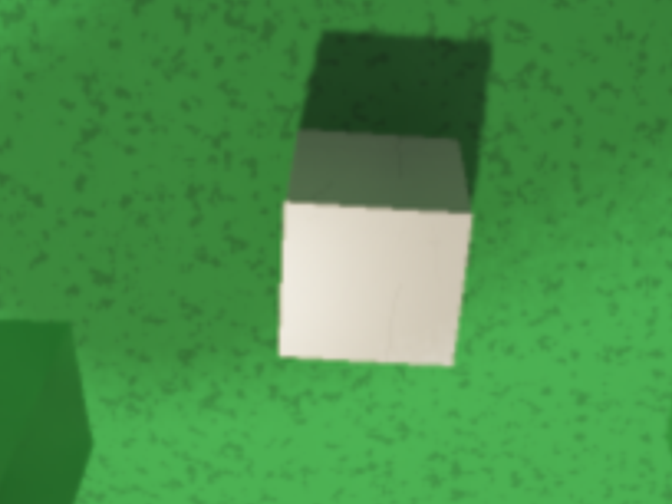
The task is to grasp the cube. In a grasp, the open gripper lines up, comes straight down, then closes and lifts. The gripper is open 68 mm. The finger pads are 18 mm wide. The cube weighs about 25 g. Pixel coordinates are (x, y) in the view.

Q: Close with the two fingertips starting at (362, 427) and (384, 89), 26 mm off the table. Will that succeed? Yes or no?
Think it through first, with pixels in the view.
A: Way in: clear.
The fingers overlap it by 4 mm from their tips.
Width at the pads: 30 mm
Once gripped, the pads press on it head-on.
Weight: about 25 g
Center of mass: (372, 244), 0 mm horizontally from the middle of where it's gripped
The pads can hold that.
Answer: Yes
